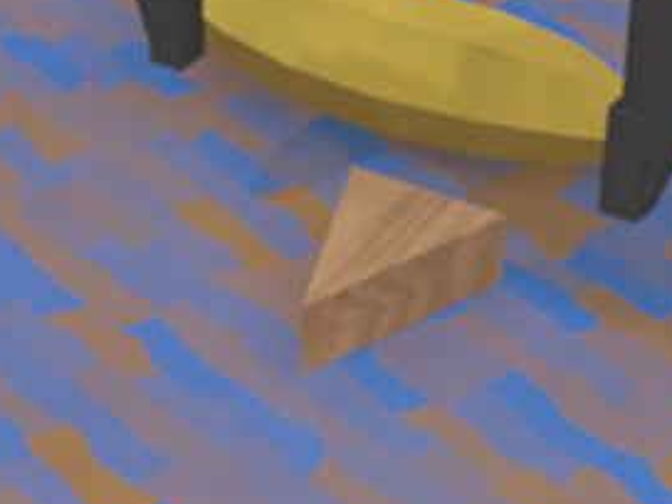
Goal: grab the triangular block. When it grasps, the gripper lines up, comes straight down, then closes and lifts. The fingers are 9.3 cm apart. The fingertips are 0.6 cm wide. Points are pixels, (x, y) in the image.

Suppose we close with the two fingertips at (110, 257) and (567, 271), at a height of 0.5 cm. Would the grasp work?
Yes
